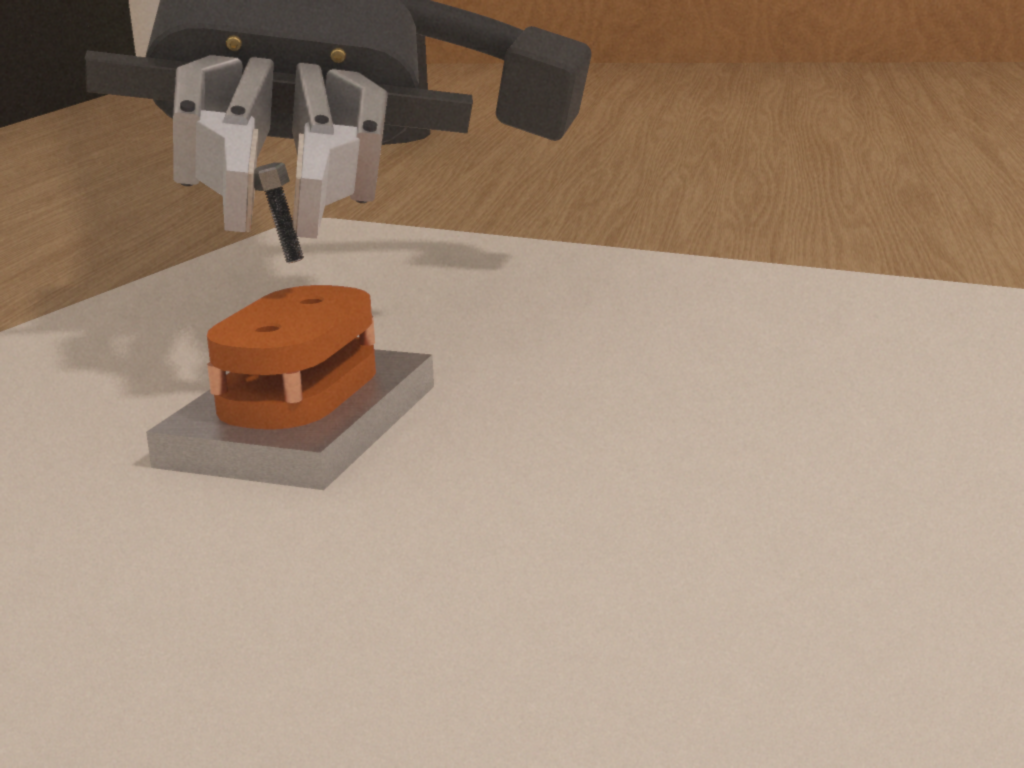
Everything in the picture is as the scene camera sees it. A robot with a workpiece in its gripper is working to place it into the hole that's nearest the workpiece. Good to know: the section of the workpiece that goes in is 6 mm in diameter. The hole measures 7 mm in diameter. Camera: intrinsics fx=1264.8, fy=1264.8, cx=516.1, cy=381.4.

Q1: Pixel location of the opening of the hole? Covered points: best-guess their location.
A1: [310, 300]
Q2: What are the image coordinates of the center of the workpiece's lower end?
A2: [295, 260]
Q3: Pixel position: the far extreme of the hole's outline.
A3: [310, 296]
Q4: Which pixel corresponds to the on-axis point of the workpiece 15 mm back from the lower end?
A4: [281, 213]
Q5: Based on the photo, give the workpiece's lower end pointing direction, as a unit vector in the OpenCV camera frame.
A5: [0.22, 0.90, 0.36]
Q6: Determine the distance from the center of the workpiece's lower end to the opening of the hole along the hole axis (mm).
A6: 13 mm
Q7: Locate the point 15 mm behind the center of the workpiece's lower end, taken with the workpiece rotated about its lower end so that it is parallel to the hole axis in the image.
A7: [290, 212]
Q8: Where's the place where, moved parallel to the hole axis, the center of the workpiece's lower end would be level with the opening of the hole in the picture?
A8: [298, 299]
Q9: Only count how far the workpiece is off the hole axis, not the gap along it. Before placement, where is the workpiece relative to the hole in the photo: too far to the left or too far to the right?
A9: It's too far to the left.
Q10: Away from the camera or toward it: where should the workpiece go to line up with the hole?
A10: Toward it
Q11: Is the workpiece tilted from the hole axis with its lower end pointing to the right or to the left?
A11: Right
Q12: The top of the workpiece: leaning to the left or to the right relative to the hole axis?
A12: Left
